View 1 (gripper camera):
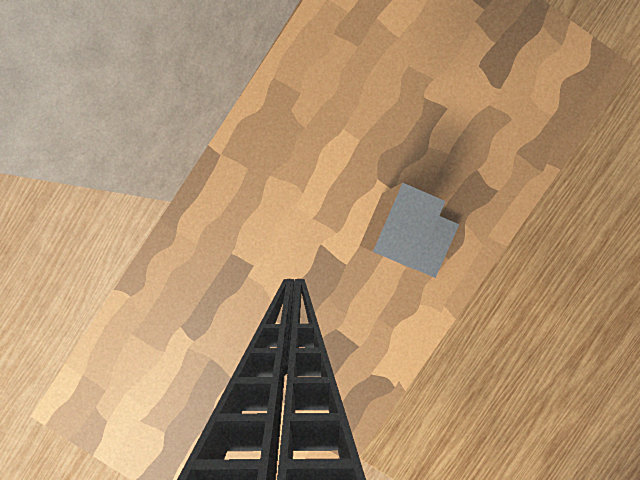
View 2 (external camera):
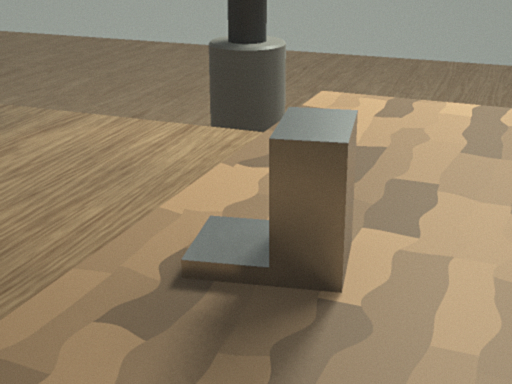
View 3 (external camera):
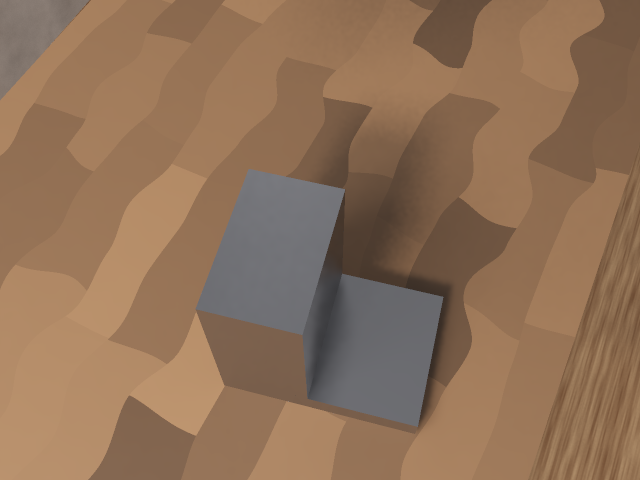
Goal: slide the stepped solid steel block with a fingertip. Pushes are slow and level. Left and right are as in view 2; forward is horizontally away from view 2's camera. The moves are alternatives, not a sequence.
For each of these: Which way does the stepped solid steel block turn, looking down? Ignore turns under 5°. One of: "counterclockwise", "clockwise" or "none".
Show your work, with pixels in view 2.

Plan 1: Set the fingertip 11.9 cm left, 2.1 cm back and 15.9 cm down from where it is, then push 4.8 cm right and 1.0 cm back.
Center of mass: (302, 203)
Path: (221, 224) to (314, 231)
Looking along the push, its line passes 0.8 cm left of the center of mass.
Pushing on the left turns it clockwise.
Answer: clockwise

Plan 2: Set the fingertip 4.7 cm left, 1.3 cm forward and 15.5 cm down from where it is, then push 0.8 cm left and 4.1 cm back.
Center of mass: (302, 203)
Path: (350, 191) to (343, 220)
Looking along the push, its line passes 1.9 cm left of the center of mass.
Pushing on the left turns it clockwise.
Answer: clockwise

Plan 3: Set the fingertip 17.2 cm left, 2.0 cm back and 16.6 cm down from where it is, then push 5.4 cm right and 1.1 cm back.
Center of mass: (302, 203)
Path: (122, 235) to (224, 243)
The line of the push goes through the center of mass.
That leaves almost no lever to turn it.
Answer: none

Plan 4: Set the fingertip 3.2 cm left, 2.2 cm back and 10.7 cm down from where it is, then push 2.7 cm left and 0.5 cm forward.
Center of mass: (302, 203)
Path: (392, 128) to (337, 125)
Looking along the push, its line passes 2.5 cm right of the center of mass.
Pushing on the right turns it counterclockwise.
Answer: counterclockwise

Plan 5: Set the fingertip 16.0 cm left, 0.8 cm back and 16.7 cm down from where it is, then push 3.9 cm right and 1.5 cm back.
Center of mass: (302, 203)
Path: (146, 227) to (217, 238)
Looking along the push, its line passes 0.1 cm right of the center of mass.
That leaves almost no lever to turn it.
Answer: none

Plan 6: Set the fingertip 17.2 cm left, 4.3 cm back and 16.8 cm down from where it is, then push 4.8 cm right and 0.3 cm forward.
Center of mass: (302, 203)
Path: (113, 257) to (210, 255)
Looking along the push, its line passes 0.1 cm left of the center of mass.
That leaves almost no lever to turn it.
Answer: none
